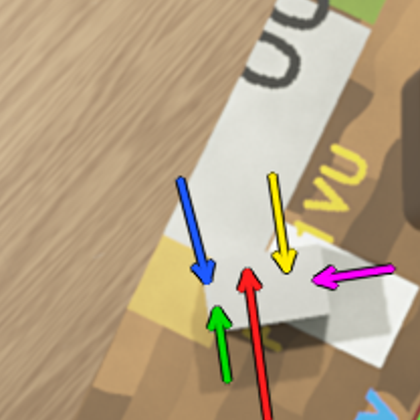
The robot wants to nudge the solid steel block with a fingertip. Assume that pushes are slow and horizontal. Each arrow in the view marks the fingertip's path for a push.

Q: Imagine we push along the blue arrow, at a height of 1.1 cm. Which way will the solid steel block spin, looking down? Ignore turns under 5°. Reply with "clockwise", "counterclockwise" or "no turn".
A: counterclockwise
